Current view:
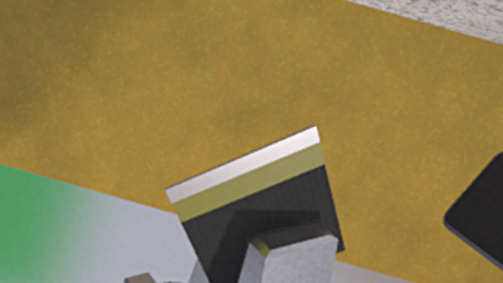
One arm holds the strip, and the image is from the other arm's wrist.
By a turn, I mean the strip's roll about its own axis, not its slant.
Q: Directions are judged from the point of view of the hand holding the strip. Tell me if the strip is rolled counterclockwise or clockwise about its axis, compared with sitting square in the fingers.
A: counterclockwise
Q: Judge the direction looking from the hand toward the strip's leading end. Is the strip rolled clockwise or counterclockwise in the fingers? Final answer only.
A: counterclockwise
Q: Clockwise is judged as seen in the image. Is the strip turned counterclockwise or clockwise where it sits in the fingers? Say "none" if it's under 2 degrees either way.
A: clockwise
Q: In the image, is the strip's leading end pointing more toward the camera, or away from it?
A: toward
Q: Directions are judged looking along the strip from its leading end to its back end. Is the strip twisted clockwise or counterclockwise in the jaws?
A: clockwise
